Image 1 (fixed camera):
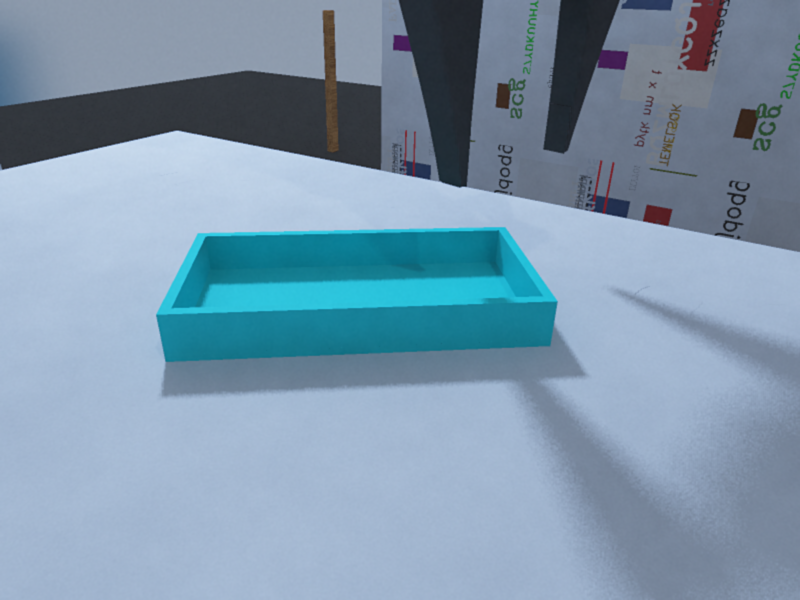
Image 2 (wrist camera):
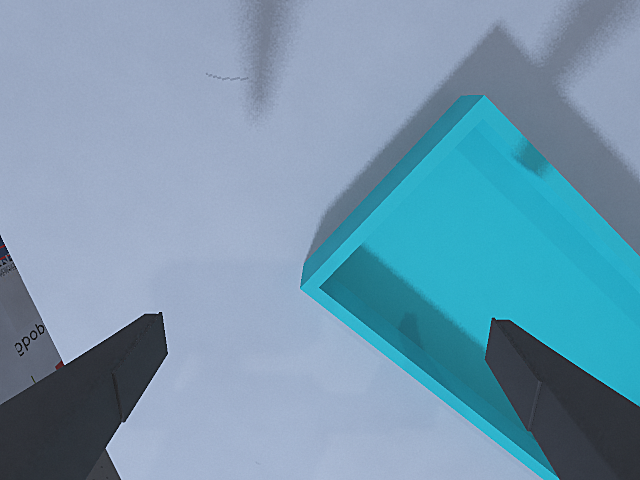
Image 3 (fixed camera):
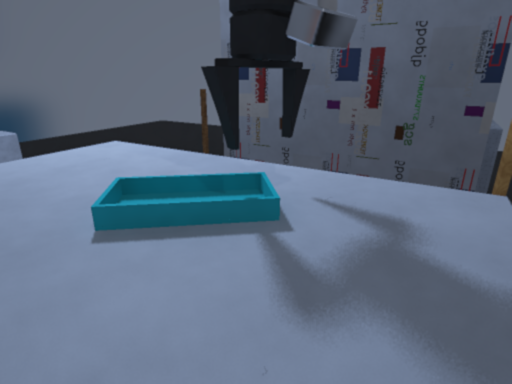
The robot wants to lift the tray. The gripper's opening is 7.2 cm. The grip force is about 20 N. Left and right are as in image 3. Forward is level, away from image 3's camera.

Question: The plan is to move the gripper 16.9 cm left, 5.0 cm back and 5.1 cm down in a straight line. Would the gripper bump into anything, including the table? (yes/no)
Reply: yes
